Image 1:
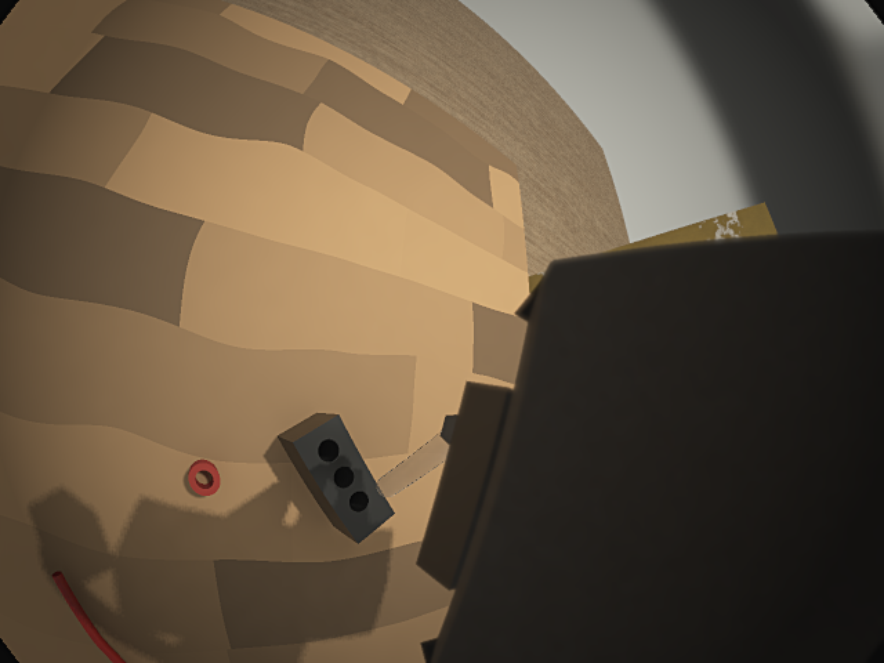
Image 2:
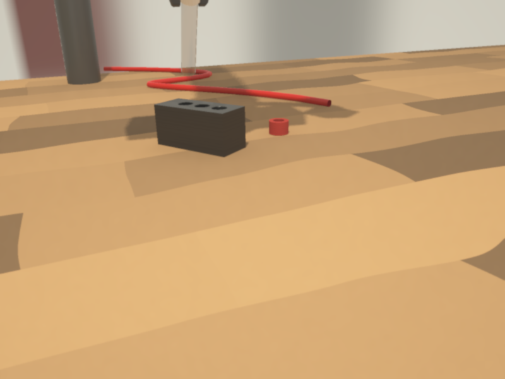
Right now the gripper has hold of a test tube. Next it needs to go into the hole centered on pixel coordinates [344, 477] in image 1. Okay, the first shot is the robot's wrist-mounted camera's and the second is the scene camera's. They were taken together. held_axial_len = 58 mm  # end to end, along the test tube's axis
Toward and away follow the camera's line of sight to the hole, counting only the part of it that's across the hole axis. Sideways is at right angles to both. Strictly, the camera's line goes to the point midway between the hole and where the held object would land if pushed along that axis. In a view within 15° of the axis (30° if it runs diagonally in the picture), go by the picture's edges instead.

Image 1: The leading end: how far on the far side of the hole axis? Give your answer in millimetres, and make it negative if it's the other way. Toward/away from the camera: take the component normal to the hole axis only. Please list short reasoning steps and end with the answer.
Image 1: leading end at (384, 488), hole at (344, 477)
Image 2: leading end at (188, 72), hole at (202, 105)
Let g be the gap along the axis, d the offset away from image 1's camera, and s the offset downward in image 1
s ≈ -2.2 mm
In image 1 it looks 17.2 mm out along the axis: 0.46 g + 0.89 d + 0.01 s = 17.2
In image 2 it looks 22.1 mm out along the axis: 0.98 g + 0.02 d + 0.2 s = 22.1
Solving: g = 22.8 mm, d = 7.5 mm
Final answer: 7.5
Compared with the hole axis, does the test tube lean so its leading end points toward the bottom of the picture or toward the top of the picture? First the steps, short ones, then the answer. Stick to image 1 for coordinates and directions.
Leading end at (384, 488)
30 mm back along its center line: (428, 457)
If it were straight, that would be at (431, 503)
The difference has a component of 43.7 px toward the top of the picture
At about 2.73 px/mm, that's 43.7 / 2.73 = 16.0 mm
Its rear end leans asin(16.0 / 30) = 32° that way, so its leading end points toward the bottom of the picture
Final answer: Down
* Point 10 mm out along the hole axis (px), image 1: (354, 481)
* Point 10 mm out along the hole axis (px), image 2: (201, 91)
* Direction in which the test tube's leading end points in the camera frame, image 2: [-0.13, 0.58, 0.81]
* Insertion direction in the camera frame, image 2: [0.02, 0.93, 0.37]
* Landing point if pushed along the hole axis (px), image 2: (190, 106)
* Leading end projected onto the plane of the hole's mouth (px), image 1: (359, 478)
